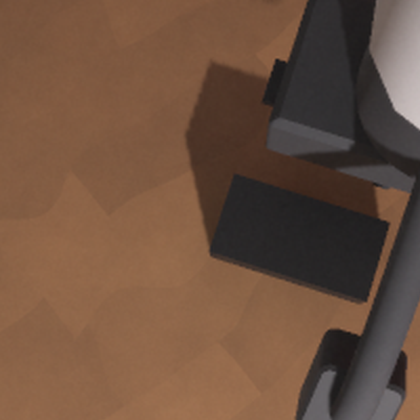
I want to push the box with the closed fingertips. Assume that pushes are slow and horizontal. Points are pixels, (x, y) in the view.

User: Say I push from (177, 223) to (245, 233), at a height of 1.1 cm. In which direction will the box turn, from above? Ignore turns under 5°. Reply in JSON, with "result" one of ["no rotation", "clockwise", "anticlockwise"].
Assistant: {"result": "no rotation"}

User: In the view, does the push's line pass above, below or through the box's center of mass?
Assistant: Through it

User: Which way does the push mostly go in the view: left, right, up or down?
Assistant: right
